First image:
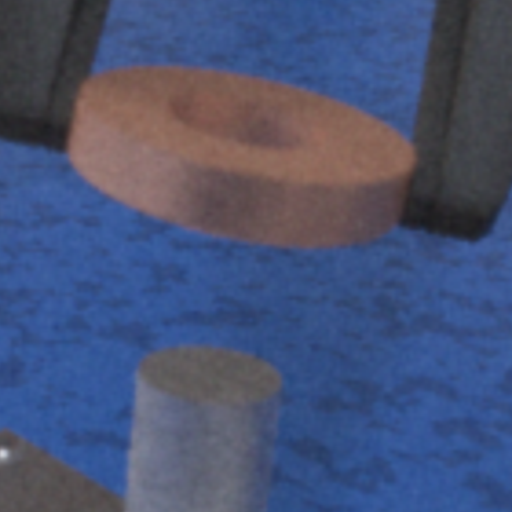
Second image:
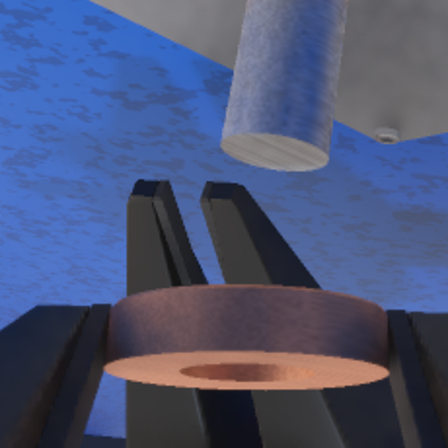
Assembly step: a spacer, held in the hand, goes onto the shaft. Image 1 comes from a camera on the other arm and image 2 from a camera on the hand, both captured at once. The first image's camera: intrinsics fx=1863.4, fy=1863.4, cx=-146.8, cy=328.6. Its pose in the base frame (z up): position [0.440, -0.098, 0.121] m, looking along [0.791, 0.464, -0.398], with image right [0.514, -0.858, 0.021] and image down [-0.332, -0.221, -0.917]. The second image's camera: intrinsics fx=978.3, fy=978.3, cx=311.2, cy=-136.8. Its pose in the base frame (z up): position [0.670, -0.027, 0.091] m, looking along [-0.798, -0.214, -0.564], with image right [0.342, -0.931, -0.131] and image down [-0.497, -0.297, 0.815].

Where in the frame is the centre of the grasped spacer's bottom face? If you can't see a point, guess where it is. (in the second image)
(249, 312)
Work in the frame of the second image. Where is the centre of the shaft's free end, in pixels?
(274, 152)
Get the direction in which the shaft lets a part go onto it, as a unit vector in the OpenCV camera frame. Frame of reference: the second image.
[0.13, -0.82, 0.56]
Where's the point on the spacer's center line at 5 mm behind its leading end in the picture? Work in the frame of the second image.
(247, 371)
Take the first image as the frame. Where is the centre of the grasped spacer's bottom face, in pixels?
(231, 182)
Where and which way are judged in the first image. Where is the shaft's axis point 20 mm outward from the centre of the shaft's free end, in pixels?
(234, 136)
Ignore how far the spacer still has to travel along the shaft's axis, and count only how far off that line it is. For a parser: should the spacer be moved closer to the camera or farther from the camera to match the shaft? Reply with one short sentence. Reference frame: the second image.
It should be moved farther from the camera.
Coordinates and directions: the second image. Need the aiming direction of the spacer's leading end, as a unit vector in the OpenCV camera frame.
[0.01, -0.83, 0.56]
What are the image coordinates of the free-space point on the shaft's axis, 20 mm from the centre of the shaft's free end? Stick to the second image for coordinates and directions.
(241, 363)
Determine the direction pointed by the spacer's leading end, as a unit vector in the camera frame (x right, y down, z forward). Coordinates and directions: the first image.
[-0.14, 0.90, 0.42]
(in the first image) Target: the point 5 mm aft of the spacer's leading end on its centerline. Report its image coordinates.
(245, 122)
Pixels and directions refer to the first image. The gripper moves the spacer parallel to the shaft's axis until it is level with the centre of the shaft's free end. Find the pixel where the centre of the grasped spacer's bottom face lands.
(211, 366)
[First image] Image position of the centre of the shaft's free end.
(209, 374)
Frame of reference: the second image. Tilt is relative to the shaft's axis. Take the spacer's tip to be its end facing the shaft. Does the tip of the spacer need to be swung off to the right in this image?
Yes.
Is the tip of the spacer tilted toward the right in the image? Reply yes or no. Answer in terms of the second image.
no
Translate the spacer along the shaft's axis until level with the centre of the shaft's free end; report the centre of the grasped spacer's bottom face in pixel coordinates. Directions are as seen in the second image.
(275, 148)
